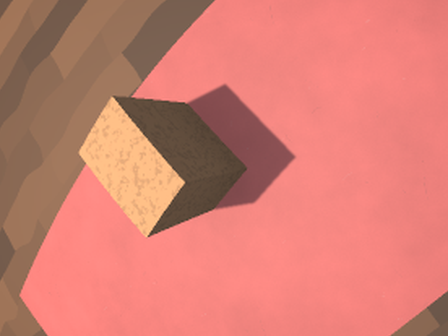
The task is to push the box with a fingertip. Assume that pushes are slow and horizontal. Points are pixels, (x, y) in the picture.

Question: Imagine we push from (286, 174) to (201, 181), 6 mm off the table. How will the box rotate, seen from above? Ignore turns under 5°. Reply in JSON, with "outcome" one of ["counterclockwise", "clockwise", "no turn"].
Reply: {"outcome": "clockwise"}
